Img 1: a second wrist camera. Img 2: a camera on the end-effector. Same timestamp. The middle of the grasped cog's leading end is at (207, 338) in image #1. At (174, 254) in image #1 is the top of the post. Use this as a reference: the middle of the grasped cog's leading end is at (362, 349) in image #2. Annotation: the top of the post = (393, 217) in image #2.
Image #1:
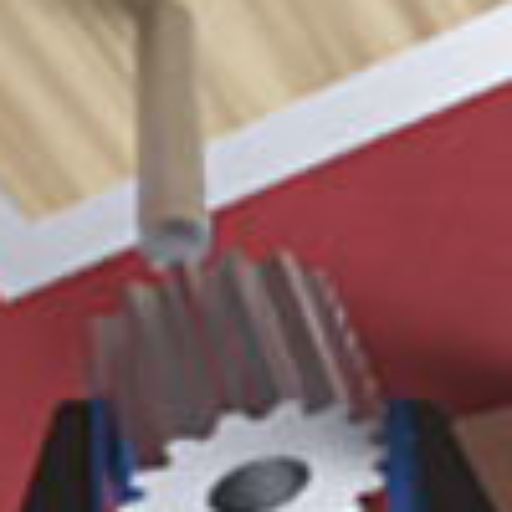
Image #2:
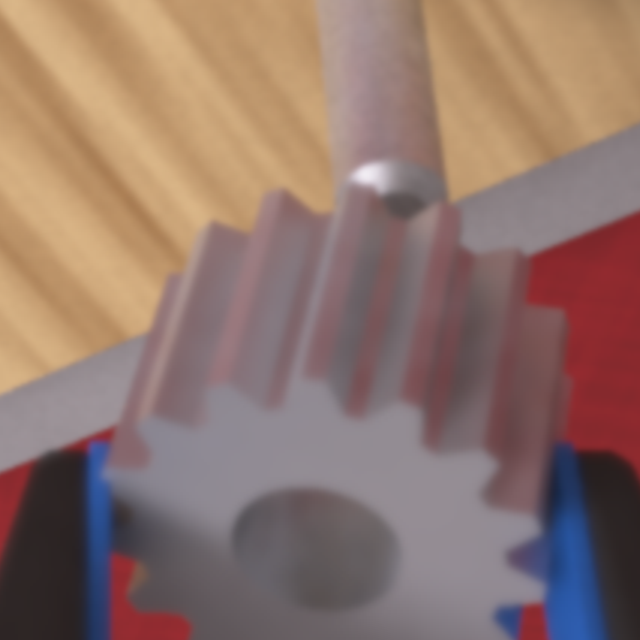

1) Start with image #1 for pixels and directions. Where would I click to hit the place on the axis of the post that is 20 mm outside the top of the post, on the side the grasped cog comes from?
(182, 448)
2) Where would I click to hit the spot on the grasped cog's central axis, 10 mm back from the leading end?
(243, 444)
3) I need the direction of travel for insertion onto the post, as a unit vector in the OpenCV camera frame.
[0.00, -0.72, 0.70]
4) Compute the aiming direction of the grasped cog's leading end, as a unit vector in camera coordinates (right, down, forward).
[-0.22, -0.76, 0.62]
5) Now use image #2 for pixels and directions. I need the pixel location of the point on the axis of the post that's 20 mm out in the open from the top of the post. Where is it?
(428, 519)
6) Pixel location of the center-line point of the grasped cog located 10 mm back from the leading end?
(330, 490)
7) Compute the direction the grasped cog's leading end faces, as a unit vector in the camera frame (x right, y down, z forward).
[0.22, -0.64, 0.74]
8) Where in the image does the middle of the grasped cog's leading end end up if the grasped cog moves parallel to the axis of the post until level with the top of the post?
(350, 217)
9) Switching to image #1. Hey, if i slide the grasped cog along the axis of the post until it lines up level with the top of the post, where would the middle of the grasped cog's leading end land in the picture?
(202, 254)
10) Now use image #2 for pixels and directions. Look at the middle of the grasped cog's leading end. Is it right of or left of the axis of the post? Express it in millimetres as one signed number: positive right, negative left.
-2
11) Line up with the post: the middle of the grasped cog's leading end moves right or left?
right
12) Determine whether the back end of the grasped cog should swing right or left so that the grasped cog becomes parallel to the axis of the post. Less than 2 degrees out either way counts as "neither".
right
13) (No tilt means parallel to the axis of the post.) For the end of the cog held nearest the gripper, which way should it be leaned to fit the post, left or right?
right
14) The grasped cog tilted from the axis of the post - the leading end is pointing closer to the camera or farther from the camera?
farther
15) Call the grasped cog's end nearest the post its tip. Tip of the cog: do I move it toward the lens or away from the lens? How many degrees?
Toward the lens, 7°
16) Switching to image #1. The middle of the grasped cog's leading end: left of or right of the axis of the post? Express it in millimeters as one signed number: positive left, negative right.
-2
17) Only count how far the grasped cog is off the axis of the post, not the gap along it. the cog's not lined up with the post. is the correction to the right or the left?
to the left
